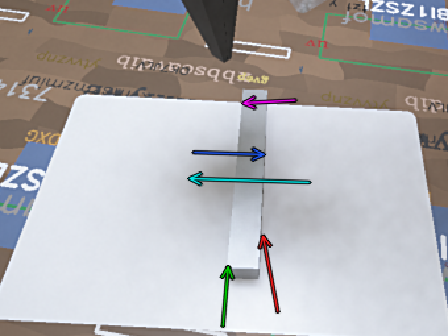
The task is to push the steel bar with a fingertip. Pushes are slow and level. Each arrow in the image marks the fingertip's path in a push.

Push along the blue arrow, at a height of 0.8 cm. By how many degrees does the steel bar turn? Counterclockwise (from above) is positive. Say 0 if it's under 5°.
-19
